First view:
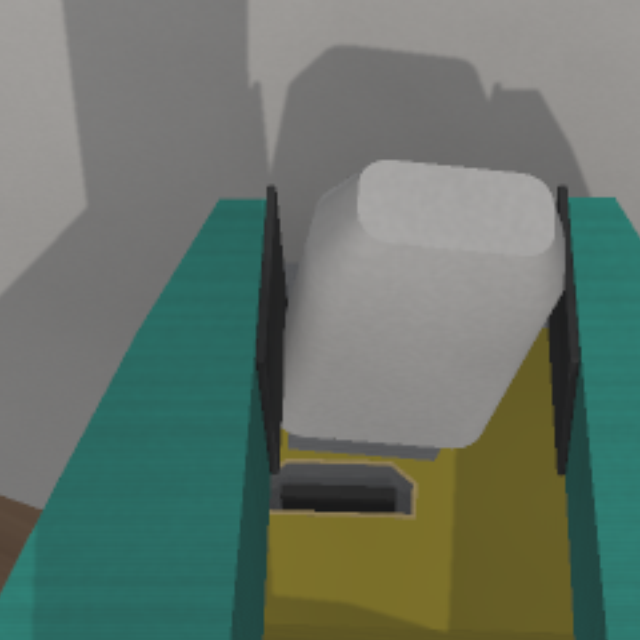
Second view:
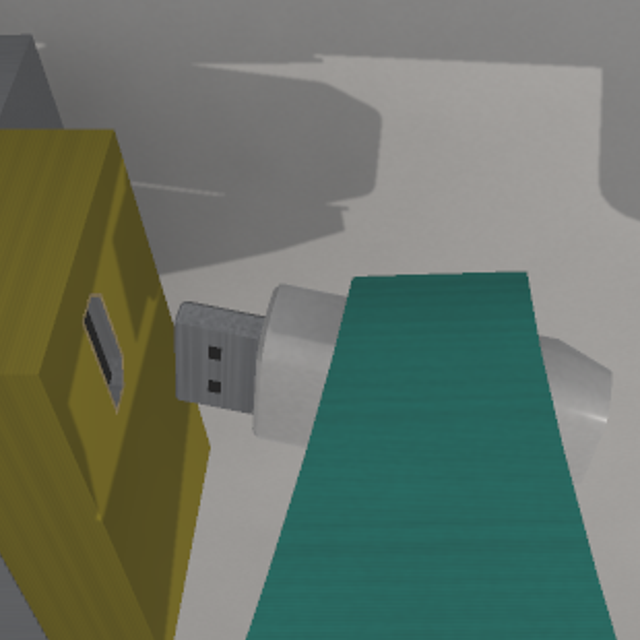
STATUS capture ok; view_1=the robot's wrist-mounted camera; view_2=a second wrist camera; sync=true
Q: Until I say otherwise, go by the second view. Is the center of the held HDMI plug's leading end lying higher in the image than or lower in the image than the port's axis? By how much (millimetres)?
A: higher, 0.3 mm
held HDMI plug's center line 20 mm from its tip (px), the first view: [398, 345]
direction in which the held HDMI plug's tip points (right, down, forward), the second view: [-0.98, -0.20, 0.01]
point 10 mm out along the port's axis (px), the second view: [201, 347]
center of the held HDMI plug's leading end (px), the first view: [361, 433]

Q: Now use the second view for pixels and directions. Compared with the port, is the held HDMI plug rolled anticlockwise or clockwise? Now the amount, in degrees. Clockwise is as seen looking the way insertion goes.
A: anticlockwise, 2°

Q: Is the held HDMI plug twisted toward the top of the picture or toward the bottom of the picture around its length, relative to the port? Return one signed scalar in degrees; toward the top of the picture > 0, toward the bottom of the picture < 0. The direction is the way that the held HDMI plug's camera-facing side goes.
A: -2

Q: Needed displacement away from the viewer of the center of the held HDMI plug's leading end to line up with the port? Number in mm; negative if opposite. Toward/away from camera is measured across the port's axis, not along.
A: -3.3
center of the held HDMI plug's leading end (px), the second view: [180, 345]
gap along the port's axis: 6.9 mm
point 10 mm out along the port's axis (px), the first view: [333, 439]

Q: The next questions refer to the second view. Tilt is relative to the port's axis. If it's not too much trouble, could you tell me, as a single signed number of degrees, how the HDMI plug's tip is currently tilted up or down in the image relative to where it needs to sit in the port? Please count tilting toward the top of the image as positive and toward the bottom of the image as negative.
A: +11°

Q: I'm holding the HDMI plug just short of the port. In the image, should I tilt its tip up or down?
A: Down

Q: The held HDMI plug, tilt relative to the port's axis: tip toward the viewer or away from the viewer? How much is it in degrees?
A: toward, 5°

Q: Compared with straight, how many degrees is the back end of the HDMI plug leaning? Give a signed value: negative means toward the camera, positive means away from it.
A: +5°
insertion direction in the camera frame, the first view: [0.02, 0.63, 0.78]
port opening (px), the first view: [337, 487]
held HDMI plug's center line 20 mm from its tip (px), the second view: [366, 382]
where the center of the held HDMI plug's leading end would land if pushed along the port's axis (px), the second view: [116, 344]
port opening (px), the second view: [106, 347]
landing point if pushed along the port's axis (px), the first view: [363, 467]

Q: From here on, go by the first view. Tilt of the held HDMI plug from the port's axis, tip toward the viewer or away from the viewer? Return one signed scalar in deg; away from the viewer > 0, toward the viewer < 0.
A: 7

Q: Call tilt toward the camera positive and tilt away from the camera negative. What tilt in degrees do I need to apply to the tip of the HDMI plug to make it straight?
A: +7°

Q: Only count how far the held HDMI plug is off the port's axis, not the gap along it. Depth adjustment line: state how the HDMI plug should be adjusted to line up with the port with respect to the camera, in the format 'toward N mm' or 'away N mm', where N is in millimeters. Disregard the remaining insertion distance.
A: toward 2.0 mm

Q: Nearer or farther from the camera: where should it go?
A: nearer
